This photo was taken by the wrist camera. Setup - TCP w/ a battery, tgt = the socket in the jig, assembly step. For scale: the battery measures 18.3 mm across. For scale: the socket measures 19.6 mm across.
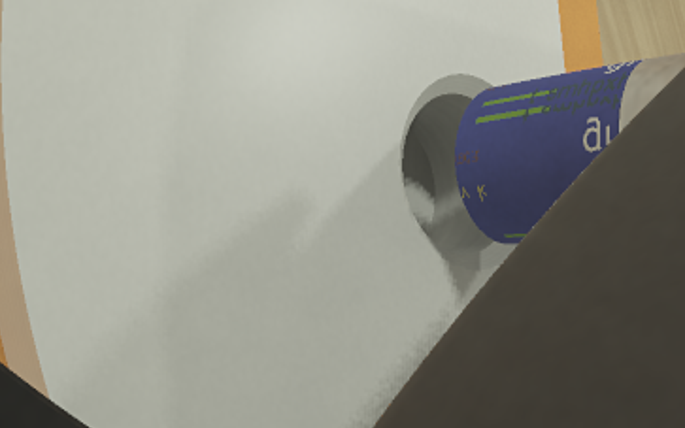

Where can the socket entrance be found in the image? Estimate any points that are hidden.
x=473, y=171
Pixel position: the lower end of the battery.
x=503, y=165
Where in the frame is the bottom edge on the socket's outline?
x=487, y=251
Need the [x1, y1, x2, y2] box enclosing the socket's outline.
[413, 90, 524, 253]
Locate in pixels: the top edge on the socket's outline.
x=461, y=90
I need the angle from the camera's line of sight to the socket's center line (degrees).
46°
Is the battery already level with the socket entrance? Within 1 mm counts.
no
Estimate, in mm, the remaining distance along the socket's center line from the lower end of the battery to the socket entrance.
5.1 mm
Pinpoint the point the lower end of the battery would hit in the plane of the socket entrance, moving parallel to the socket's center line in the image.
x=474, y=170
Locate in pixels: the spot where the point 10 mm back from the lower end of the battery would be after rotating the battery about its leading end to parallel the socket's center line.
x=569, y=153
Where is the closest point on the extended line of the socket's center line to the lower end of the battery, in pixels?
x=502, y=165
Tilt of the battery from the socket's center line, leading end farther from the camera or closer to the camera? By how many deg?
closer, 4°
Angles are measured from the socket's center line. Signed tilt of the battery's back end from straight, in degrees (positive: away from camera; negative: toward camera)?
+4°
